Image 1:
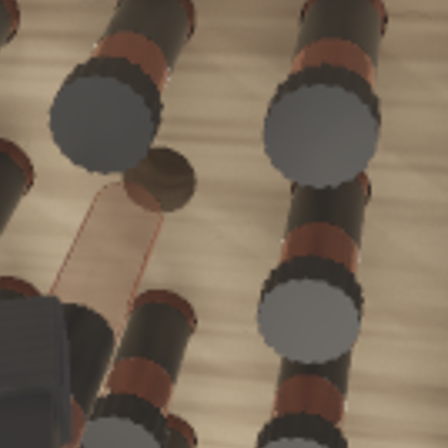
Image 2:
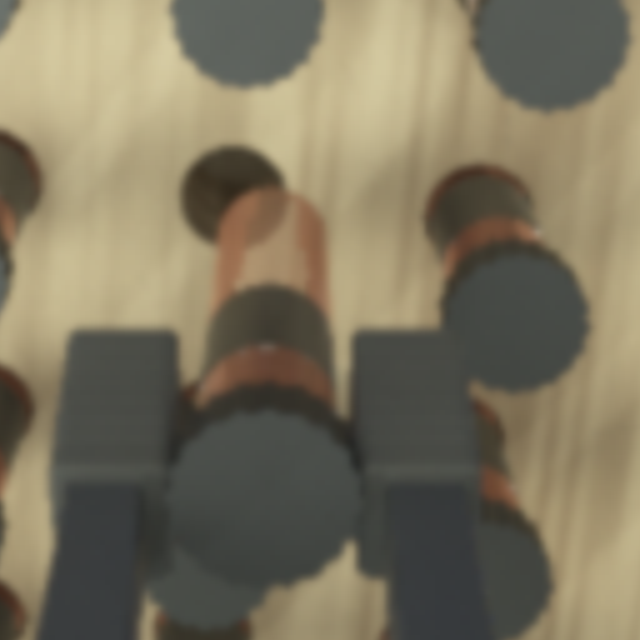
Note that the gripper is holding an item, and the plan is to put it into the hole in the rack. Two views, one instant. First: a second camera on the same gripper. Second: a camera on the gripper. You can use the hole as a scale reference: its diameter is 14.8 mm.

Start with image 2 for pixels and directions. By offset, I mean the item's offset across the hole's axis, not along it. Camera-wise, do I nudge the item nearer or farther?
farther
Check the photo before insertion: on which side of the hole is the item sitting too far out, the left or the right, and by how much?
The right, 5.3 mm
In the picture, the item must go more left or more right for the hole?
More left
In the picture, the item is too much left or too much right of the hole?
Too much right
